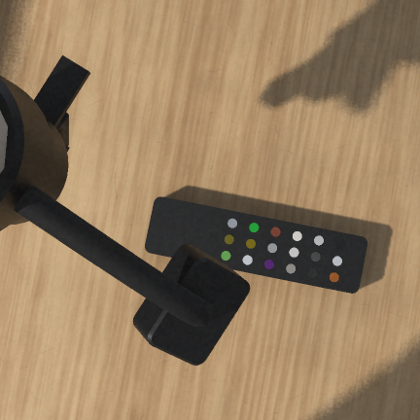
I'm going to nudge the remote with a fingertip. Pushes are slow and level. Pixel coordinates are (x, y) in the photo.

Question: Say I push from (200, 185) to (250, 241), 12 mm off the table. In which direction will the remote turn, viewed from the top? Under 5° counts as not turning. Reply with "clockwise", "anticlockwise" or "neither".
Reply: anticlockwise
